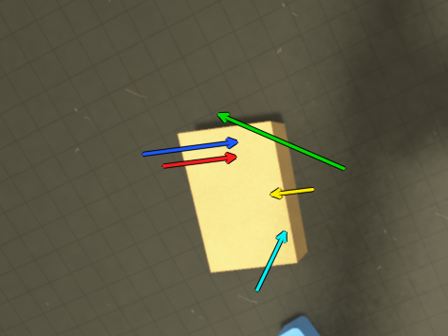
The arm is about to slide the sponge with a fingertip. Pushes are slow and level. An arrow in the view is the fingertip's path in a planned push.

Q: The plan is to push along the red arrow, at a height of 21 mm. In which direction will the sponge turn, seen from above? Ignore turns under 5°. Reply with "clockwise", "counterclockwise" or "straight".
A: clockwise
